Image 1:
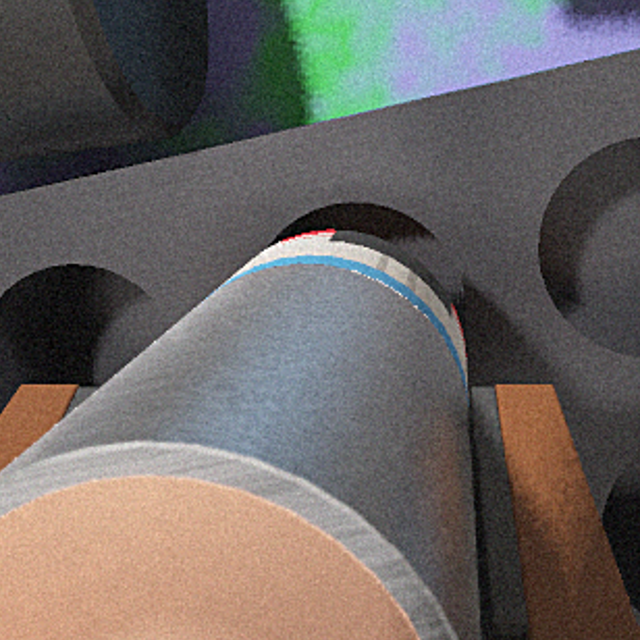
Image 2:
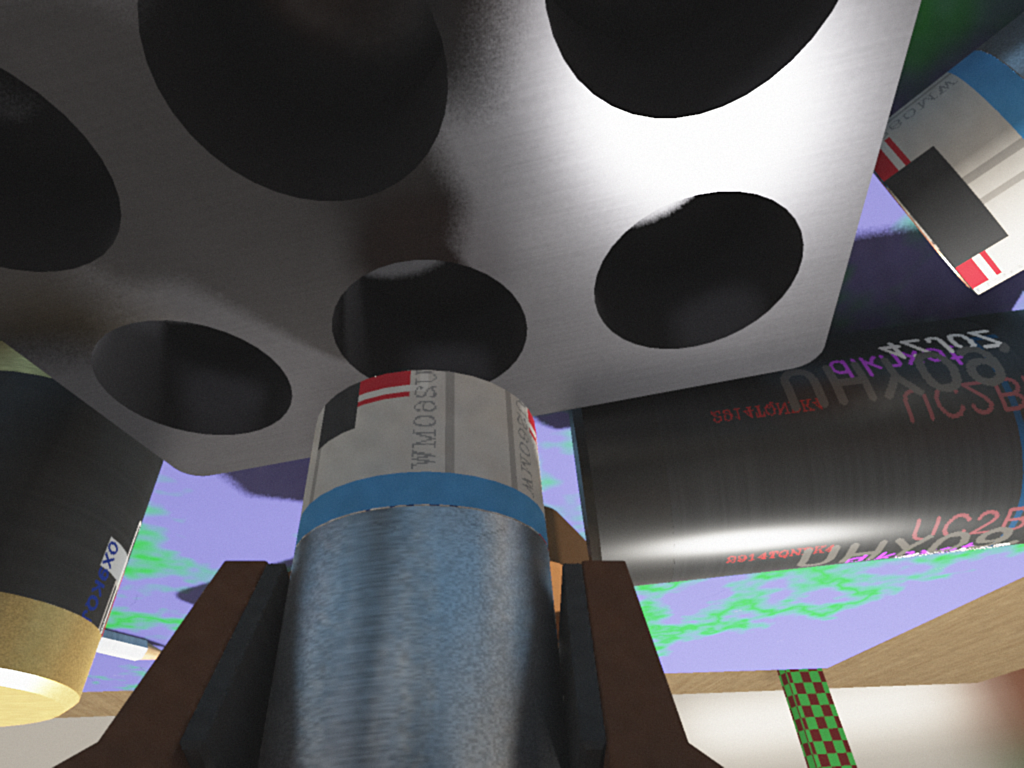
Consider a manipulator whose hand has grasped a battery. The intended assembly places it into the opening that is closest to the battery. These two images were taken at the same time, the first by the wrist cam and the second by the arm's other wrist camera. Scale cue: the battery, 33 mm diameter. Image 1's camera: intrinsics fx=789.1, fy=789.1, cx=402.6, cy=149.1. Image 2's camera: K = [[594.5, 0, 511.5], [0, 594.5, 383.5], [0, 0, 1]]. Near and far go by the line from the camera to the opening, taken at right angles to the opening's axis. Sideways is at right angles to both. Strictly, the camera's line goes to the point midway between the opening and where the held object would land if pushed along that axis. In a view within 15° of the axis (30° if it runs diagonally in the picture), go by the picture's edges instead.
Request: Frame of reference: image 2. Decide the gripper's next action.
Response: It's lined up and straight, so slide it straight in.

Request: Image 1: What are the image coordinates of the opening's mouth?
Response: x=356, y=310

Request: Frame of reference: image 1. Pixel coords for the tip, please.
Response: x=336, y=356

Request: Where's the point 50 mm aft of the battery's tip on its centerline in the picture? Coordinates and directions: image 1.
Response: x=224, y=616

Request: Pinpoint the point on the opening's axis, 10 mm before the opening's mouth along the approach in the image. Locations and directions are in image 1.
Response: x=348, y=330

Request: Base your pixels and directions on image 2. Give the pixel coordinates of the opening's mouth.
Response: x=431, y=335

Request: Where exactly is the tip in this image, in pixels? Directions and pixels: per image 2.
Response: x=428, y=436

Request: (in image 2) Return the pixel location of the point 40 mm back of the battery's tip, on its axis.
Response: x=419, y=737

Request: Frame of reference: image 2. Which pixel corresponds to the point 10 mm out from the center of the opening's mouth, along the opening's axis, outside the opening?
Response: x=430, y=379

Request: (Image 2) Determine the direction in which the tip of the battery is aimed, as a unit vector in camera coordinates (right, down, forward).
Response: [-0.06, -0.78, 0.62]

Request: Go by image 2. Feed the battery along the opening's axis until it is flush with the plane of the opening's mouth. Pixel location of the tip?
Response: x=431, y=335

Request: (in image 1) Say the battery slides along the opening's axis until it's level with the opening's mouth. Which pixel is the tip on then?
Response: x=356, y=309
